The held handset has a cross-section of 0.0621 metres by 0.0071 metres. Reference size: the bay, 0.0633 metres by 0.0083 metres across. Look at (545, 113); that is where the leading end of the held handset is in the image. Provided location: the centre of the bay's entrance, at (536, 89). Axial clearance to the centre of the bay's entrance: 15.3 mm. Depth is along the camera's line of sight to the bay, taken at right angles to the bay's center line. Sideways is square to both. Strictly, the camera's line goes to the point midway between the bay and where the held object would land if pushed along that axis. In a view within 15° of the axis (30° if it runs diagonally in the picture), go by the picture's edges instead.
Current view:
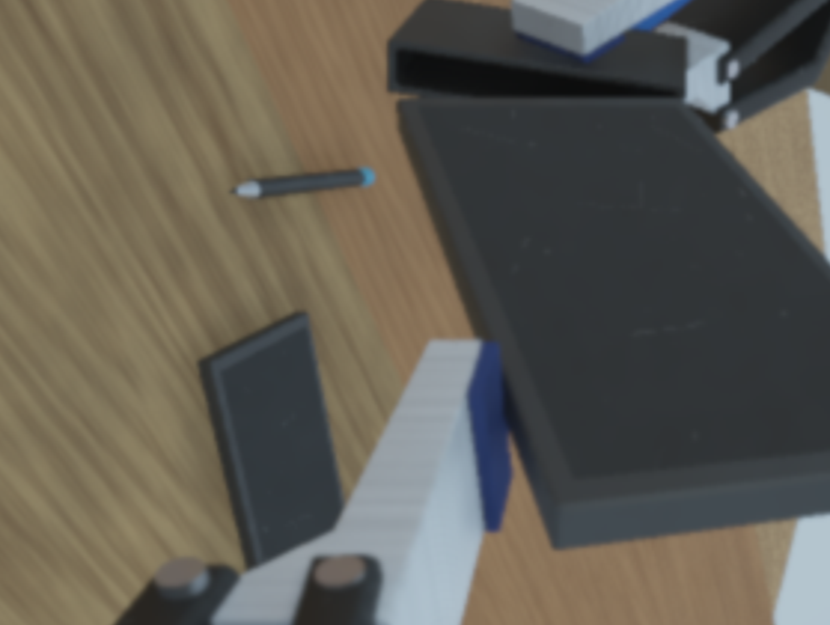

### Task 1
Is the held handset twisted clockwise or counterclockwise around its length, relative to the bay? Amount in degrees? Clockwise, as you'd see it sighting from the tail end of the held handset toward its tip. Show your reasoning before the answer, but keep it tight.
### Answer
Across its tip, its midline runs from (399, 113) to (679, 112)
Matched to the bay, that would run from (399, 107) to (678, 118)
So it's rolled about 3° counterclockwise
Answer: 3° counterclockwise
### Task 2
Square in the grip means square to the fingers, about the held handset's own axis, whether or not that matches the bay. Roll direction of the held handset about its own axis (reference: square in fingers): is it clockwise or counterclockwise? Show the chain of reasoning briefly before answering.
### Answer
Across its tip, its midline runs from (399, 113) to (679, 112)
Square in the fingers, that would run from (401, 132) to (679, 95)
So it's rolled about 8° clockwise
Answer: Clockwise
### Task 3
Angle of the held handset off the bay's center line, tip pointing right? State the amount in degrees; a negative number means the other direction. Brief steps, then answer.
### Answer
Tip at (545, 113)
50 mm back along its center line: (608, 212)
If it were straight, that would be at (515, 198)
The difference has a component of 92.5 px right
At about 5.66 px/mm, that's 92.5 / 5.66 = 16.3 mm
Its tail end leans asin(16.3 / 50) = 19° that way, so its tip points left
Answer: -19
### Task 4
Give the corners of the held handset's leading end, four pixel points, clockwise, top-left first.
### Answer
(399, 99), (680, 100), (677, 125), (399, 127)
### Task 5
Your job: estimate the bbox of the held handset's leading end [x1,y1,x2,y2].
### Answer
[399, 99, 680, 127]
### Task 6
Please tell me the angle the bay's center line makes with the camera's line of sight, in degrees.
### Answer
17
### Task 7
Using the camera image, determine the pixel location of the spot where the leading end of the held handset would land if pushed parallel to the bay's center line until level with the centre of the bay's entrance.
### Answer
(552, 92)
